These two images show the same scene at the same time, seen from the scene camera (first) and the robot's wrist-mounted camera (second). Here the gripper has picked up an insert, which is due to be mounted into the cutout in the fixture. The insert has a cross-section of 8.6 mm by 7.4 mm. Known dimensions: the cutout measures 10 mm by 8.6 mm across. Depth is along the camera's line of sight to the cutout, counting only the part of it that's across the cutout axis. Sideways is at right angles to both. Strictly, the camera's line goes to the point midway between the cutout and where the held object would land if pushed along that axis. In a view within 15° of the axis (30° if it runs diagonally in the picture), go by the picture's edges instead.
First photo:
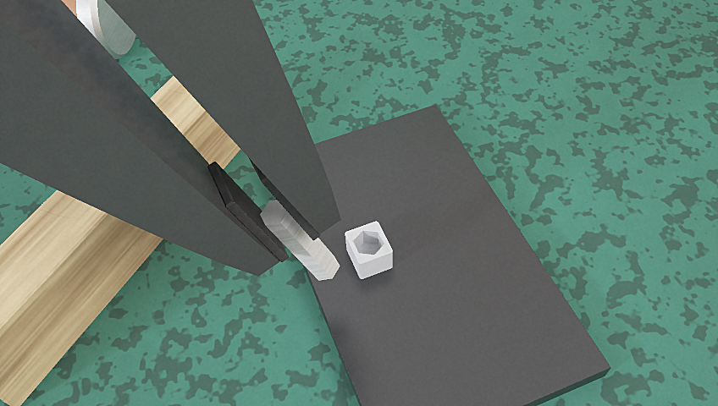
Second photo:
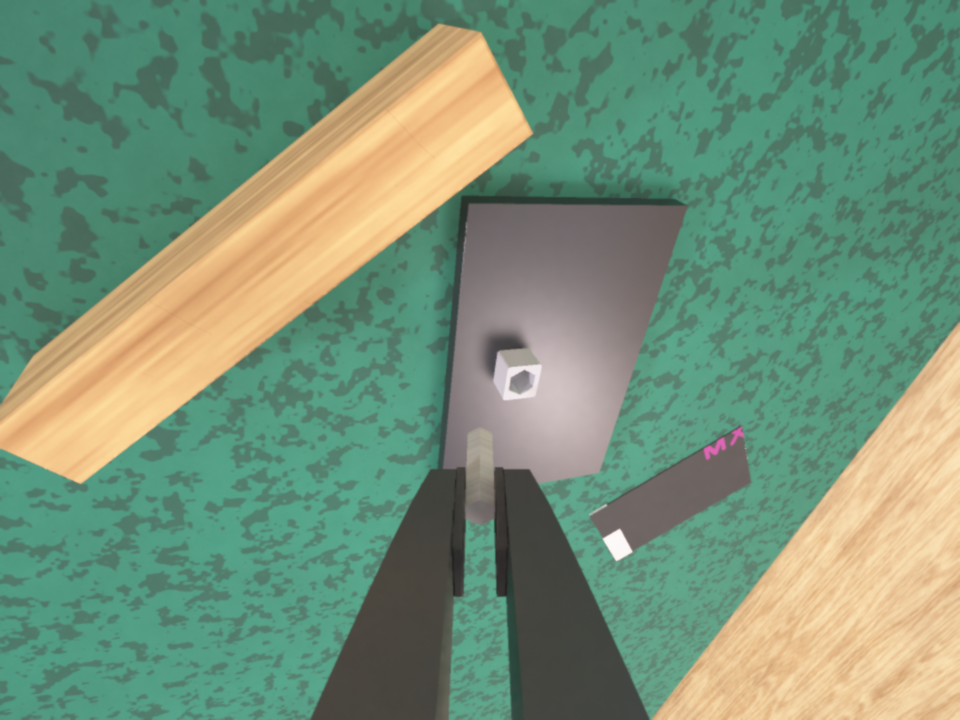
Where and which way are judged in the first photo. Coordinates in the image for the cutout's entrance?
[368, 242]
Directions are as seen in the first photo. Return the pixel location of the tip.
[326, 268]
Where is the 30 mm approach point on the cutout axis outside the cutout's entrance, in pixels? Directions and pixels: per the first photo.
[365, 184]
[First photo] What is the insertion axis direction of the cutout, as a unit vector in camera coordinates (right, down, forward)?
[0.04, 0.59, 0.81]
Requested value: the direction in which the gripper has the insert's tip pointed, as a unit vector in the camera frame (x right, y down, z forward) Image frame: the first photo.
[0.38, 0.53, 0.76]
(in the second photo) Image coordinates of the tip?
[480, 438]
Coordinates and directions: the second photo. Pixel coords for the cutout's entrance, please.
[522, 382]
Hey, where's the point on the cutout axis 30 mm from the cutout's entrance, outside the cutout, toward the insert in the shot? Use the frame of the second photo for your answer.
[562, 446]
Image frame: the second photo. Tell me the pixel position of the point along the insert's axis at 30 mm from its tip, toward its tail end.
[480, 508]
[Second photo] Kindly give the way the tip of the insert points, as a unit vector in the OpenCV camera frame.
[0.00, -0.46, 0.89]
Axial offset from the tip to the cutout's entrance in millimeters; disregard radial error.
11.9 mm
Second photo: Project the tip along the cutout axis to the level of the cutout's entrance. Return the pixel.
[468, 414]
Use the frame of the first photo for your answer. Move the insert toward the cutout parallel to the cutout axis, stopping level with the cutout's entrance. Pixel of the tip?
[329, 287]
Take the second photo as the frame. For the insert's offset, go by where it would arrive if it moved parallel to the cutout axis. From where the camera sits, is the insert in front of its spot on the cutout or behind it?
behind
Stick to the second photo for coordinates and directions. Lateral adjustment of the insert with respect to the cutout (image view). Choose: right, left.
Right
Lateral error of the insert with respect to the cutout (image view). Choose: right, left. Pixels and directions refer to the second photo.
Left
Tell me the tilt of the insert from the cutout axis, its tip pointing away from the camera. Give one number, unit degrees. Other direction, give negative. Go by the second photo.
+15
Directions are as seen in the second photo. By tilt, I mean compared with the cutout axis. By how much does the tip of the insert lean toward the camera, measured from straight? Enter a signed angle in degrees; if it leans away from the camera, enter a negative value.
-15°
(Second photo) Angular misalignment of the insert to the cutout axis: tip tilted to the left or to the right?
Right
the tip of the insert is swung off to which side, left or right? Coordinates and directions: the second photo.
right
